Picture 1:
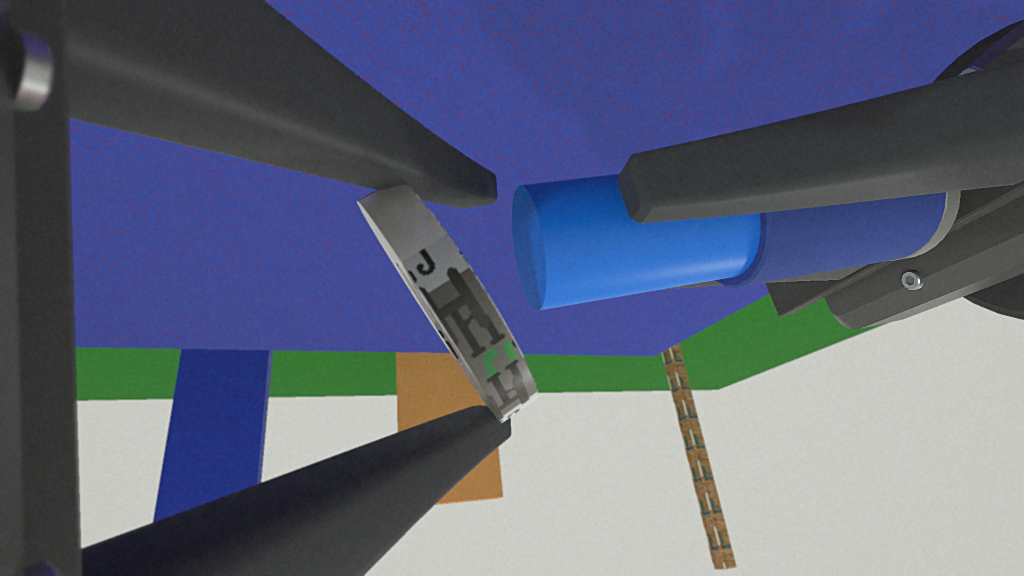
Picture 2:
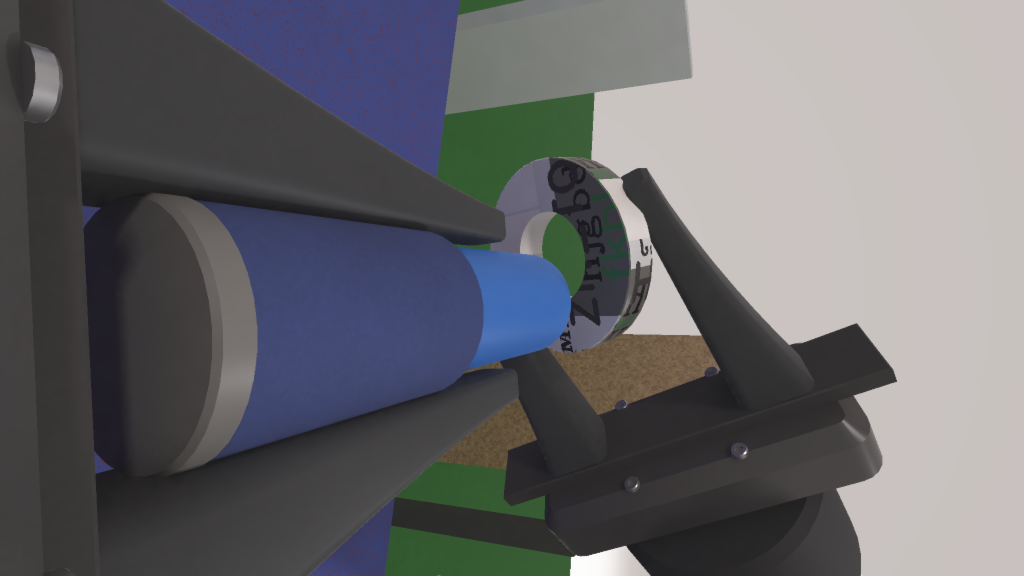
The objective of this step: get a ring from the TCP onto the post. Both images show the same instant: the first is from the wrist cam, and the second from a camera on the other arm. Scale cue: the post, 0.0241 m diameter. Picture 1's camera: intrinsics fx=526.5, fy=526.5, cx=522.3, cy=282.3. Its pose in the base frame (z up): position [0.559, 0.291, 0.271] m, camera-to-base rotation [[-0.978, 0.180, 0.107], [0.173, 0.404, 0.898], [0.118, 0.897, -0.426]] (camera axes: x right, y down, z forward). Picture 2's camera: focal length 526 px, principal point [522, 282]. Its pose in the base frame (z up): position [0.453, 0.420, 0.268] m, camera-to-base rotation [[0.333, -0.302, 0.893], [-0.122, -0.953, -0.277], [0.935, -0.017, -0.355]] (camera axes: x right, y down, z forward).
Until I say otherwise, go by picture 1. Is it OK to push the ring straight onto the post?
No. Tilt the ring's tail end 23 degrees toward the top of the picture, pivoting on its leading end. Move the ring 6.5 mm toward the top of the picture and 9.8 mm nearer to the camera. Then slide it straight on.
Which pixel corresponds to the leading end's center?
[465, 291]
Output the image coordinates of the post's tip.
[527, 248]
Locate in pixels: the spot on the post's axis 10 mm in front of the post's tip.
[476, 255]
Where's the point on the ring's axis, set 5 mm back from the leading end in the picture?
[444, 304]
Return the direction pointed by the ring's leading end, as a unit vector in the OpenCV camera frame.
[0.82, -0.53, 0.21]
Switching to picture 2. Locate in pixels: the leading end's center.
[550, 257]
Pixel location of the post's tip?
[525, 303]
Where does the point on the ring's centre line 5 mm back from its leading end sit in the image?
[563, 255]
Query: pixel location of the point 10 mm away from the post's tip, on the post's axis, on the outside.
[543, 301]
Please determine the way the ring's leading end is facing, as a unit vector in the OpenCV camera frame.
[-0.75, 0.16, -0.65]
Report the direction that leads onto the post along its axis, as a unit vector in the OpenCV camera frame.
[-0.46, 0.00, -0.89]
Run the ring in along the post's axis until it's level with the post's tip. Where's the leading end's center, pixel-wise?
[530, 255]
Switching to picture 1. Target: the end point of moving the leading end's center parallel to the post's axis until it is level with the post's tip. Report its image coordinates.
[521, 282]
